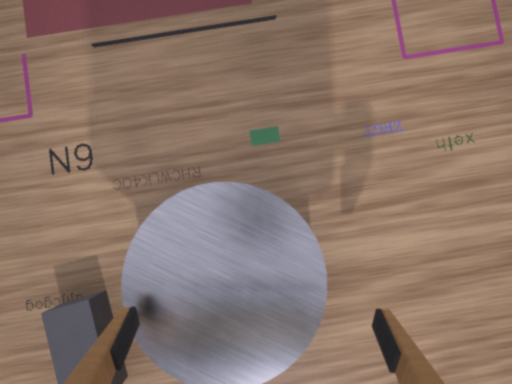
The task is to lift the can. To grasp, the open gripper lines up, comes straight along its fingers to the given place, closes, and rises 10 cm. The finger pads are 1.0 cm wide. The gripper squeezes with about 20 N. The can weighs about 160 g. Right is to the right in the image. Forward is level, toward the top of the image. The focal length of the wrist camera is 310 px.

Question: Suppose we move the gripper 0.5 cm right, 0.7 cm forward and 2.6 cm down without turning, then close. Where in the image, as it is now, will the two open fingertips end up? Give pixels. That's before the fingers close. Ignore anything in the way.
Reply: [171, 280] and [363, 281]

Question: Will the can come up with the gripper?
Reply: No

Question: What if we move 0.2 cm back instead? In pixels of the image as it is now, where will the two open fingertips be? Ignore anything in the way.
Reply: [138, 320] and [373, 322]
